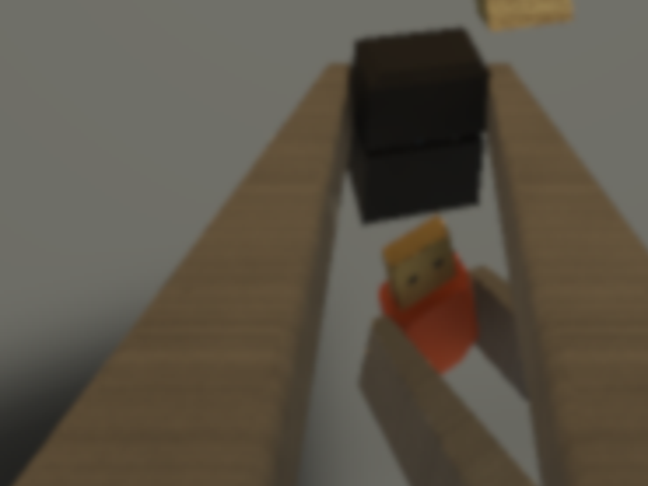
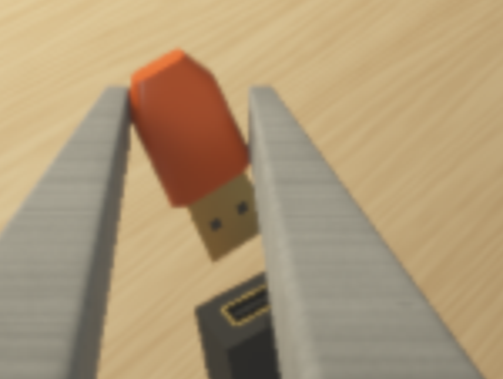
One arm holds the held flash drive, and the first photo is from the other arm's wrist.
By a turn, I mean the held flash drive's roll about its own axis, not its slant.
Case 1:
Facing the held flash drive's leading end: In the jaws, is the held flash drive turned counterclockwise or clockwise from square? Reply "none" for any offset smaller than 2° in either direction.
clockwise

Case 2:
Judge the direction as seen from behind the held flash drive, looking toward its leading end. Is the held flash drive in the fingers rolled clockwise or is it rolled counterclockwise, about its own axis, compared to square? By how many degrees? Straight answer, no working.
counterclockwise, 12°

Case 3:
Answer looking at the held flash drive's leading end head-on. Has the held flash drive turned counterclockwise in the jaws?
no

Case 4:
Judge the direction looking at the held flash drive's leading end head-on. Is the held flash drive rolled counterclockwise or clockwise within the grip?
clockwise
